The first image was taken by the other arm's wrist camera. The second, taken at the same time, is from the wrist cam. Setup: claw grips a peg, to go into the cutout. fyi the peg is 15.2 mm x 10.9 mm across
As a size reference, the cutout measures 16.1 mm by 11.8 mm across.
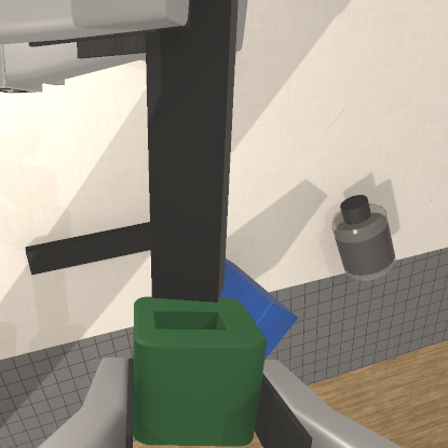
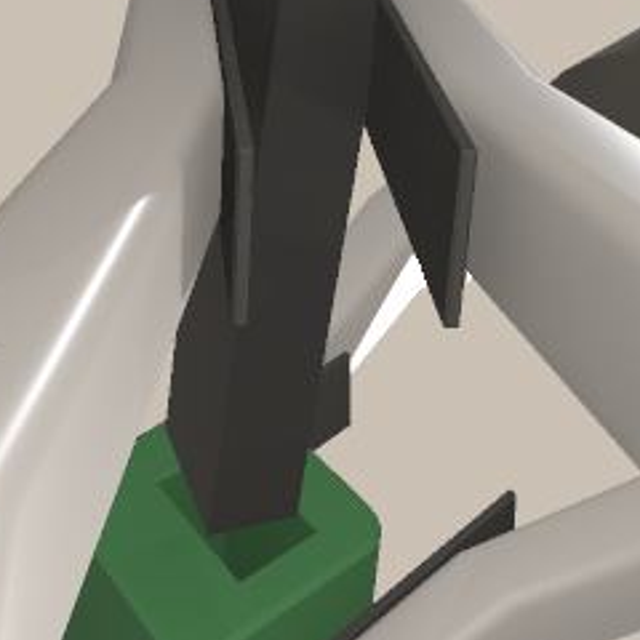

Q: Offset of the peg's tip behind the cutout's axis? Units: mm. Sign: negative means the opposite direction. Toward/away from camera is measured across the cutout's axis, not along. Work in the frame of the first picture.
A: 1.6
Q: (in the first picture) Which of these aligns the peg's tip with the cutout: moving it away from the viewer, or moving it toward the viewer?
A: toward
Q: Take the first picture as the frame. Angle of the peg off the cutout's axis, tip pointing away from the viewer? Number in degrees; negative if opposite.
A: 3
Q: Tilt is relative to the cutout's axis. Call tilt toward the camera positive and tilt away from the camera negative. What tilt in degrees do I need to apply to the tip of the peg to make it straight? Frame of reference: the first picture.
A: +3°
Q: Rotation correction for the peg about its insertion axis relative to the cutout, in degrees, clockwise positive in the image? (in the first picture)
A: -17
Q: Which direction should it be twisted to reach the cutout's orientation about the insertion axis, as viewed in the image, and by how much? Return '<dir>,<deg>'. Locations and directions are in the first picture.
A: counterclockwise,17
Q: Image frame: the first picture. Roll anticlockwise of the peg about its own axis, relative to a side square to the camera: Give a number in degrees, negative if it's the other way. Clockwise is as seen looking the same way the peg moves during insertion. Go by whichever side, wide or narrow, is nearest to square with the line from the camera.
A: -11
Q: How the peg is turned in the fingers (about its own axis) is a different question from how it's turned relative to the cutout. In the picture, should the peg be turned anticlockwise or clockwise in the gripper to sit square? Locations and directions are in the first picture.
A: clockwise
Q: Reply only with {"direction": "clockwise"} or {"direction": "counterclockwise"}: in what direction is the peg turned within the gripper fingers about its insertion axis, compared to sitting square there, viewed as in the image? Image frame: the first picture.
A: {"direction": "counterclockwise"}
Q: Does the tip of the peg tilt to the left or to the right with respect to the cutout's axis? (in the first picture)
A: right
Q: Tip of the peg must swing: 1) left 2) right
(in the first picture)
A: 1
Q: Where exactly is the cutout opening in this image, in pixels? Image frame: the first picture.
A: [189, 319]
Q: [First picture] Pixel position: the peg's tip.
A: [188, 292]
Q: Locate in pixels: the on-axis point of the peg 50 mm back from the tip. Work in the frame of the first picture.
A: [192, 44]
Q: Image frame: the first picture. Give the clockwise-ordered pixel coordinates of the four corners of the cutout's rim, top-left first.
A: [154, 310], [218, 311], [227, 329], [156, 328]
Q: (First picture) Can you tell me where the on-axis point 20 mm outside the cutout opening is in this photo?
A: [194, 235]
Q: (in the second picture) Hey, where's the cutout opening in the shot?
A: [235, 504]
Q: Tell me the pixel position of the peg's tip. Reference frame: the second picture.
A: [228, 472]
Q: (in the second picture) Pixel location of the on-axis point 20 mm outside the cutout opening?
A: [242, 372]
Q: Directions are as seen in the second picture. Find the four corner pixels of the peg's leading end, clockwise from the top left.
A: [164, 430], [246, 415], [296, 518], [207, 538]
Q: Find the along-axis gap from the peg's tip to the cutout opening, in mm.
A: 6.2 mm
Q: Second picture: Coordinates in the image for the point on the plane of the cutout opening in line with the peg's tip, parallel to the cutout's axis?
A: [225, 513]
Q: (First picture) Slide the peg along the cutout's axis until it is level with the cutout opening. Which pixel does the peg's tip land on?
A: [187, 316]
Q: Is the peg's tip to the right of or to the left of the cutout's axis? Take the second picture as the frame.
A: left
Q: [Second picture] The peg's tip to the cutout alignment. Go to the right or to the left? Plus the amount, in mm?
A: right, 1.1 mm
